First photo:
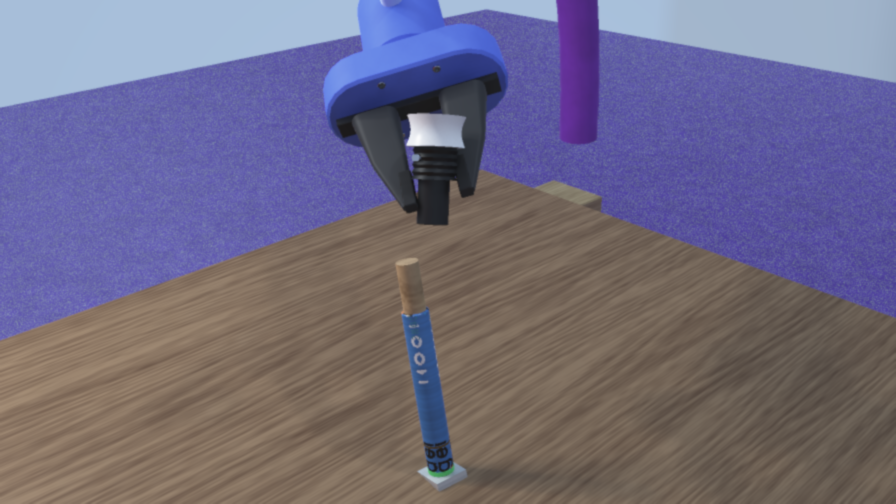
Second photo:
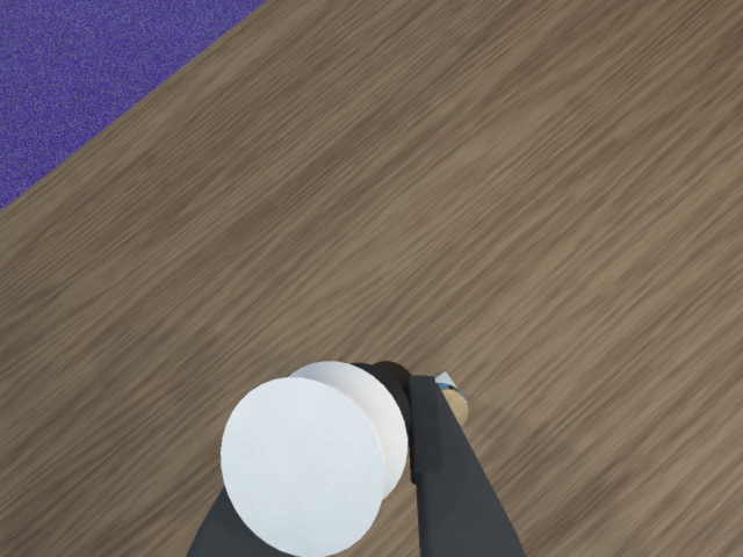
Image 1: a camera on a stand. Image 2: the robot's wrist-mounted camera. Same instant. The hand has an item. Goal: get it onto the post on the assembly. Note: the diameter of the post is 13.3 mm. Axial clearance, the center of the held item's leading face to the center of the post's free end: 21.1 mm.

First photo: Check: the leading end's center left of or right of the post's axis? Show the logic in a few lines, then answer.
Leading end at (432, 224), post at (406, 261)
Gap along the axis ≈ 21.1 mm
Pushed straight on, it lands at (437, 260)
Its miss has a component of 30.9 px right
Scale that way ≈ 1.76 px/mm
Offset = 30.9 / 1.76 = 17.6 mm
So: right
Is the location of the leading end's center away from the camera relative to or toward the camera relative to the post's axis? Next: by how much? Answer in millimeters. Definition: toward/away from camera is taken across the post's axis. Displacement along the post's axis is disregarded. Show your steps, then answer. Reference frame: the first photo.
Leading end at (432, 224), post at (406, 261)
Gap along the axis ≈ 21.1 mm
Pushed straight on, it lands at (437, 260)
Its miss has a component of 3.8 px toward the camera
Scale that way ≈ 0.51 px/mm
Offset = 3.8 / 0.51 = 7.5 mm
So: 7.5 mm toward
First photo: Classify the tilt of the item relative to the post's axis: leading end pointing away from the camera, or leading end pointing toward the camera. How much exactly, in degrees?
12° toward
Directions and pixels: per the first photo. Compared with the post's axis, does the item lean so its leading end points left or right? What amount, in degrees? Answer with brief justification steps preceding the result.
Leading end at (432, 224)
50 mm back along its center line: (436, 134)
If it were straight, that would be at (418, 135)
The difference has a component of 18.0 px right
At about 1.83 px/mm, that's 18.0 / 1.83 = 9.8 mm
Its rear end leans asin(9.8 / 50) = 11° that way, so its leading end points left
So: 11° left
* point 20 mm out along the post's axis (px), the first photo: (401, 228)
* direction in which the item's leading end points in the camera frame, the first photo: [-0.04, 1.00, 0.08]
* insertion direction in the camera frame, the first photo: [0.14, 0.95, 0.28]
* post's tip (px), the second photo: (448, 410)
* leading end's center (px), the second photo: (387, 390)
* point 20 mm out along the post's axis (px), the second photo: (449, 414)
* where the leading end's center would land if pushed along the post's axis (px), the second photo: (393, 389)
